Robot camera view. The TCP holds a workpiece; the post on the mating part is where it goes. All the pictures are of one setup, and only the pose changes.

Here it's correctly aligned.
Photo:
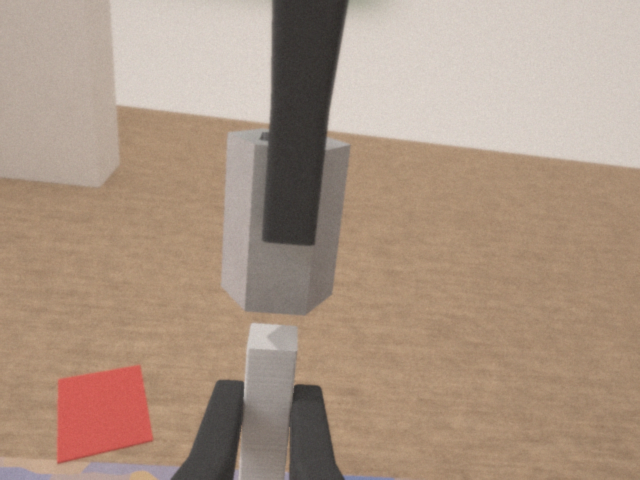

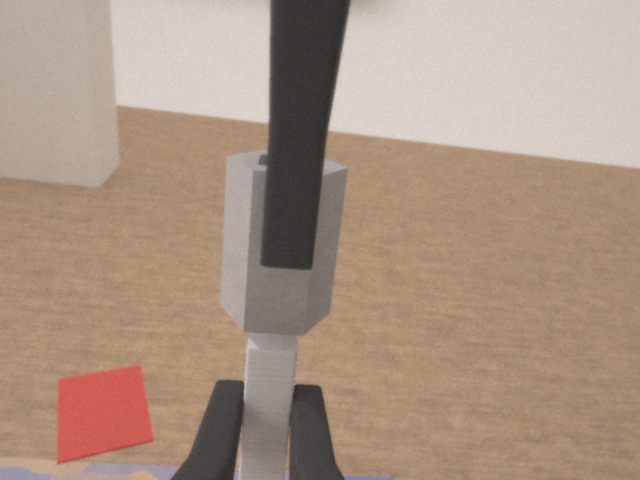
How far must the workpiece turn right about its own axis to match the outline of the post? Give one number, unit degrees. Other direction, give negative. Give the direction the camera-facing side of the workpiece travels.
0
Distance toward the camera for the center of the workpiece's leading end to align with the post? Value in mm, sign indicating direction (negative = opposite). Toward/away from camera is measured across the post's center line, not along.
0.0
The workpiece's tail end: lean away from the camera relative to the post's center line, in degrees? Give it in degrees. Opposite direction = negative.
0
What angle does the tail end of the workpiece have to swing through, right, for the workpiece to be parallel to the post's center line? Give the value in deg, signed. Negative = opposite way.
0
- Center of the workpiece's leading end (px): (275, 310)
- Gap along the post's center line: 7.7 mm

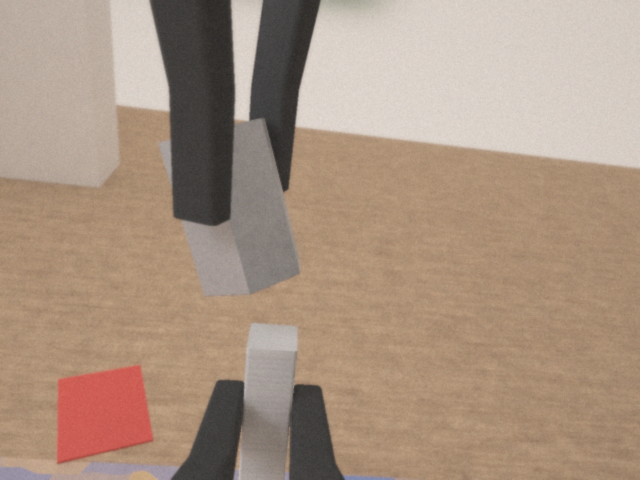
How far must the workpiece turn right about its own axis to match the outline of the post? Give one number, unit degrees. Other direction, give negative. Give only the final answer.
29
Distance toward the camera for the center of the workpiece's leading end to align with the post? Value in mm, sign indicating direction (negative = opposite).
5.2
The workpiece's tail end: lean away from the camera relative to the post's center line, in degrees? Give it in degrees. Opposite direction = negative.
8
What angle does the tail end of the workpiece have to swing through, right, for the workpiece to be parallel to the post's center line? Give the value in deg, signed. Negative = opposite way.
18
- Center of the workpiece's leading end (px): (254, 277)
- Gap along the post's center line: 14.2 mm

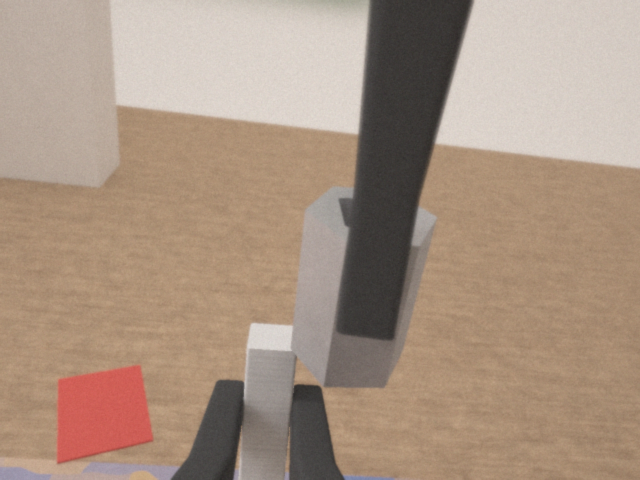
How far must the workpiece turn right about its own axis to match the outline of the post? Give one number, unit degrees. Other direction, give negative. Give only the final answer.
-3
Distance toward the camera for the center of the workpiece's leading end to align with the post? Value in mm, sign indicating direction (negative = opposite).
-7.0
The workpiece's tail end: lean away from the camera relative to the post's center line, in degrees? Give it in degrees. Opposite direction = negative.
-11
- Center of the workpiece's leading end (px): (347, 350)
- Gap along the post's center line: 2.5 mm

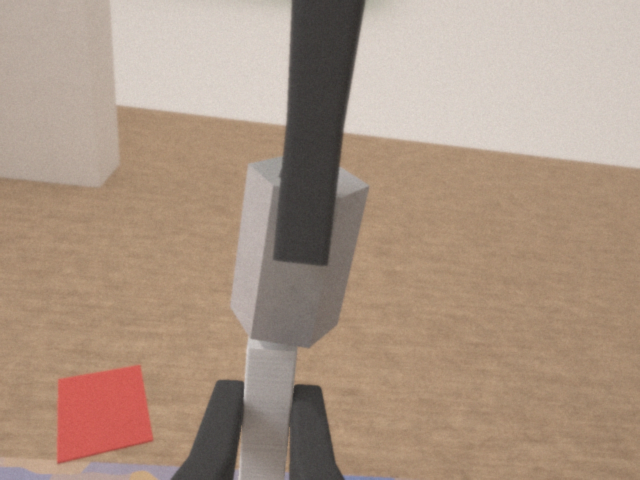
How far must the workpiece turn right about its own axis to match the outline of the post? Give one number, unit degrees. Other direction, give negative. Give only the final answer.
3
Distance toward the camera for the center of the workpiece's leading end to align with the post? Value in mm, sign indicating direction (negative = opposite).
0.1
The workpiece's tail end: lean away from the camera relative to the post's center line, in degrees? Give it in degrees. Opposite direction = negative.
-4
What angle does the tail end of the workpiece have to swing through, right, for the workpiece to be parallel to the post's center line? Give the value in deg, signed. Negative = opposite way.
-4
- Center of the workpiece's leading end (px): (284, 316)
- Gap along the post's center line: 6.0 mm

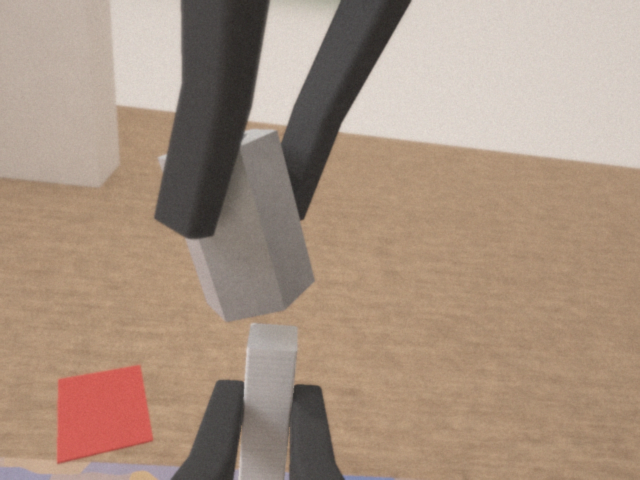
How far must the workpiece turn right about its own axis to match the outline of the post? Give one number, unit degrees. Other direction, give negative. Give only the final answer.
2
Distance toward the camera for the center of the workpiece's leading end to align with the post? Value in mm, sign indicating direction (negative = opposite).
-0.3
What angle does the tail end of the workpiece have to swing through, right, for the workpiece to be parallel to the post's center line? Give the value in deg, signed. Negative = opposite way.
19
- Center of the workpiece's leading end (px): (261, 293)
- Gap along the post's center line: 12.4 mm

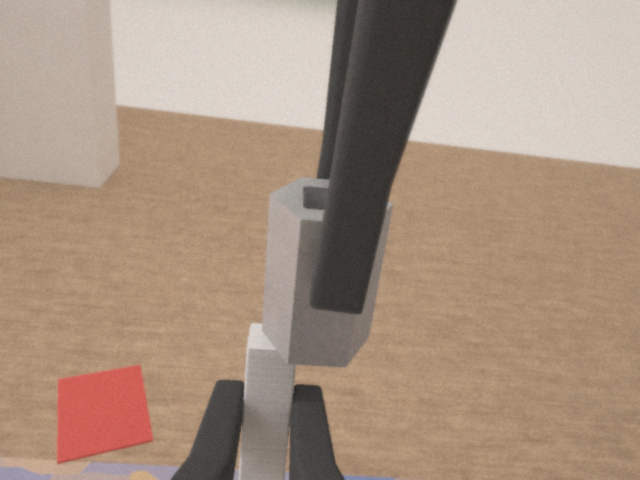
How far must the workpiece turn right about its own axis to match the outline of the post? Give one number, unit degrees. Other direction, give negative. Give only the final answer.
0
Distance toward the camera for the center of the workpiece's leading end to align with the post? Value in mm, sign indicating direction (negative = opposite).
-0.2
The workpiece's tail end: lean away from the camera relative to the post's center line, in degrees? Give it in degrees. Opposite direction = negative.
-8
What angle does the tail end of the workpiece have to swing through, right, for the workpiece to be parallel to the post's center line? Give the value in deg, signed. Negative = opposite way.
0
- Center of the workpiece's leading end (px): (315, 334)
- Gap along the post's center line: 1.8 mm
